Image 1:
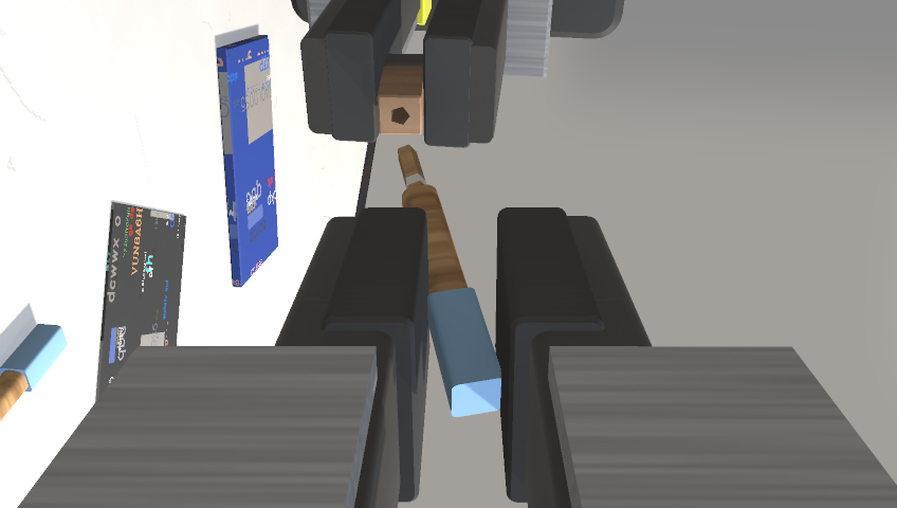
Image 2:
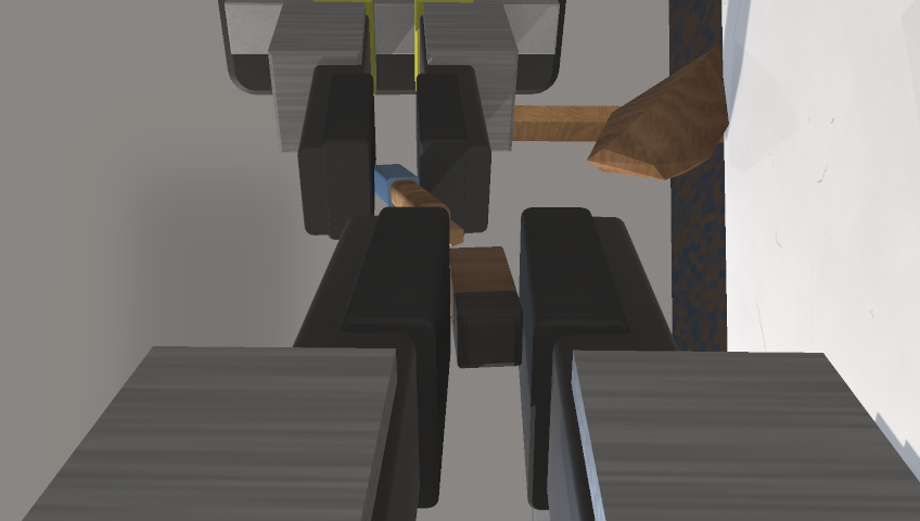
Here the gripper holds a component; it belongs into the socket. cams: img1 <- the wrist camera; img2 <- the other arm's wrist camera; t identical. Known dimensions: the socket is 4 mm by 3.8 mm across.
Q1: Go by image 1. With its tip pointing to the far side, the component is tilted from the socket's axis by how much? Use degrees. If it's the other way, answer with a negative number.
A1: -5
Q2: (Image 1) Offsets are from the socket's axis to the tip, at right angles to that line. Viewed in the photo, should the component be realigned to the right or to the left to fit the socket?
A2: Left
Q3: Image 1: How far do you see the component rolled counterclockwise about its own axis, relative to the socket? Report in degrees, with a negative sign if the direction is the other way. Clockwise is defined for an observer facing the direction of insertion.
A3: 1
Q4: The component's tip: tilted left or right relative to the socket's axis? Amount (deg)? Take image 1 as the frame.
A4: left, 13 degrees
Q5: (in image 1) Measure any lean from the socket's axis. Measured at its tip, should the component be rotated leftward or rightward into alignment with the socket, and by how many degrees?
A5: Rightward, 13°
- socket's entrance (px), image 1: [399, 115]
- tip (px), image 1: [406, 152]
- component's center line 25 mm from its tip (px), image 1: [430, 237]
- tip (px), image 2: [455, 236]
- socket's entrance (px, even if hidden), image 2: [475, 271]
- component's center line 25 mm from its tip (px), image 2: [421, 207]
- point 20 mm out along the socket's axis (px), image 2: [465, 227]
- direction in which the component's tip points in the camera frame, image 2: [0.28, 0.26, -0.92]
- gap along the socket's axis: 16 mm
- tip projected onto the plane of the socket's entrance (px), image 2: [462, 272]
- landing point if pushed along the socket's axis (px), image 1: [410, 116]
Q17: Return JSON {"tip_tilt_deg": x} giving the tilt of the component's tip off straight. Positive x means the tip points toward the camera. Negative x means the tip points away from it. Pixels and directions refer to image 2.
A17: {"tip_tilt_deg": 5}
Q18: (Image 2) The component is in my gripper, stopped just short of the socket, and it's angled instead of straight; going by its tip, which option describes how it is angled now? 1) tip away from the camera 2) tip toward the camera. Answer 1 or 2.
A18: 2
